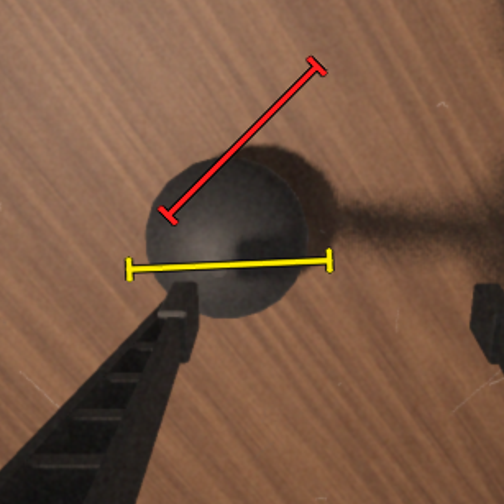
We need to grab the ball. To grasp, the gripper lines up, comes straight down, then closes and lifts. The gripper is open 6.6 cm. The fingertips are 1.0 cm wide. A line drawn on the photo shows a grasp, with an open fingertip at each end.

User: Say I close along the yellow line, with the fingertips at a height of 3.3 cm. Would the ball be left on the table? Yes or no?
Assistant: No
